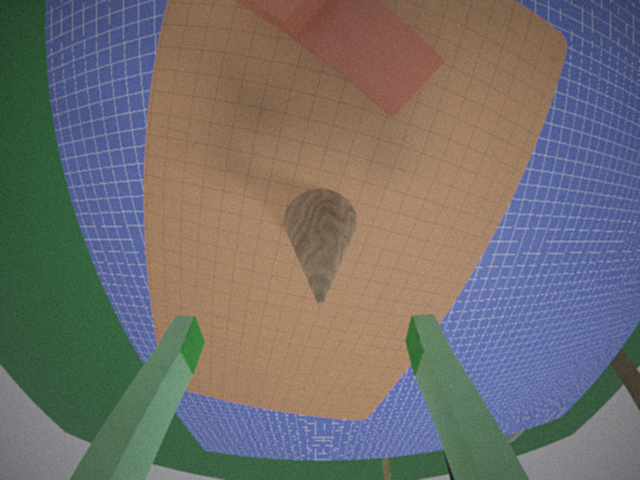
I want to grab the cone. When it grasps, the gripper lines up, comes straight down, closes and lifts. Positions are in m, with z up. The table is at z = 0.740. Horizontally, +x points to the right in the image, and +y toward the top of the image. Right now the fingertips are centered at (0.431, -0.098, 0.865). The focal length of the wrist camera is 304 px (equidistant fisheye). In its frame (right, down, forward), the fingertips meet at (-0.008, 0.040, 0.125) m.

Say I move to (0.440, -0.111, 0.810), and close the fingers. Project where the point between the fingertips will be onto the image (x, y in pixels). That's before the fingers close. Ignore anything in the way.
(322, 277)

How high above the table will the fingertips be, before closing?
0.070 m

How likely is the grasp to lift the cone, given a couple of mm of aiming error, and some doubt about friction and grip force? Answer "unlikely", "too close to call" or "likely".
likely
